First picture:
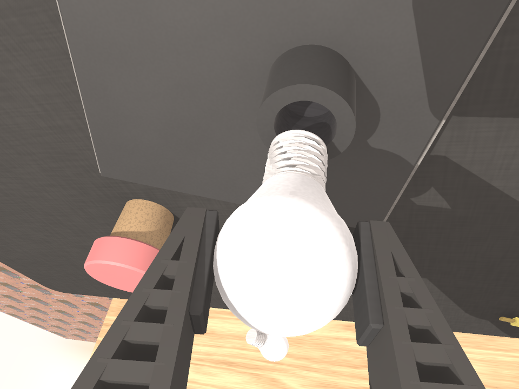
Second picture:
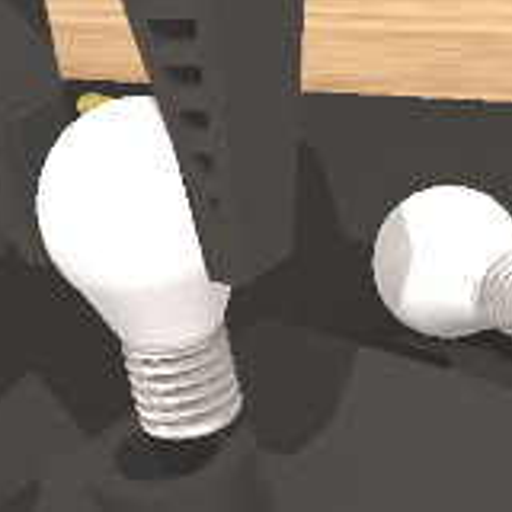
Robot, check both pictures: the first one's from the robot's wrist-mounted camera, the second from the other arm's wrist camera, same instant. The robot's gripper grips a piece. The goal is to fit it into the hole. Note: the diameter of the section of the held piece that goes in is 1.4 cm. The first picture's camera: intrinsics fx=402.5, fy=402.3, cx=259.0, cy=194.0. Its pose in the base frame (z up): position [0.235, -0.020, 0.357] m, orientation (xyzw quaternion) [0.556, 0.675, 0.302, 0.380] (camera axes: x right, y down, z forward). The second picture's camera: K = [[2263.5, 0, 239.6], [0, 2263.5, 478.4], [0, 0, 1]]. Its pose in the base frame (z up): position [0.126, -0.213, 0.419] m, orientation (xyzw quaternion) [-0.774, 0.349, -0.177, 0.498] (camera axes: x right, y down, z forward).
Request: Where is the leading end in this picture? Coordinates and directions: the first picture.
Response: (298, 150)

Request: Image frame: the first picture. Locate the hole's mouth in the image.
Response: (305, 127)

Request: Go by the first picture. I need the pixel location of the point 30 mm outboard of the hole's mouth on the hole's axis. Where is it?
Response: (291, 230)

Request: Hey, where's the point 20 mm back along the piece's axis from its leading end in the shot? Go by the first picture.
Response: (290, 217)

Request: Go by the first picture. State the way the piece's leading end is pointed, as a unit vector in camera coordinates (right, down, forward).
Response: [0.15, -0.75, 0.64]

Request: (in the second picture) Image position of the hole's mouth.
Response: (167, 449)

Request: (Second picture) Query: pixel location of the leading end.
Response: (191, 414)

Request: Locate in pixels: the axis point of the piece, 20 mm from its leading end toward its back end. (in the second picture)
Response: (161, 278)

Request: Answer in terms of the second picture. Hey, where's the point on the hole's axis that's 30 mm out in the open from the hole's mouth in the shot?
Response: (117, 248)

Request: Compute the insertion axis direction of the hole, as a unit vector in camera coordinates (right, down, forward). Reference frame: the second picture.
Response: [0.19, 0.82, 0.54]

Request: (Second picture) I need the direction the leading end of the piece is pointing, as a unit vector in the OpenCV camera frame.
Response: [0.18, 0.84, 0.51]

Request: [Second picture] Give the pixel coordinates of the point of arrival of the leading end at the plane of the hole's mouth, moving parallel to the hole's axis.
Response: (195, 431)

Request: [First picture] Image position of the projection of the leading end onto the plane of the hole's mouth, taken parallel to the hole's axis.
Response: (299, 143)

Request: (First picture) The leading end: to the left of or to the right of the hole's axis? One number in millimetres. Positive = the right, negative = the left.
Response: -1

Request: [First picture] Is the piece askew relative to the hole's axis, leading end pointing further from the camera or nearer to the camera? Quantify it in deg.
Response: 1.8° nearer

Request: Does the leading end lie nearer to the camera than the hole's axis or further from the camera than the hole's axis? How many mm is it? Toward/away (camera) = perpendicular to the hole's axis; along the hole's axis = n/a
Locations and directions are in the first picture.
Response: 5 mm further

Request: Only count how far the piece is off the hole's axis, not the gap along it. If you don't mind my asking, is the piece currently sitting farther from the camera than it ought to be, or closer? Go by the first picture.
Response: farther

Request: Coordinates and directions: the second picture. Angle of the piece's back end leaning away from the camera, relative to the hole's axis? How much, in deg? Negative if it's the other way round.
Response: 1.8
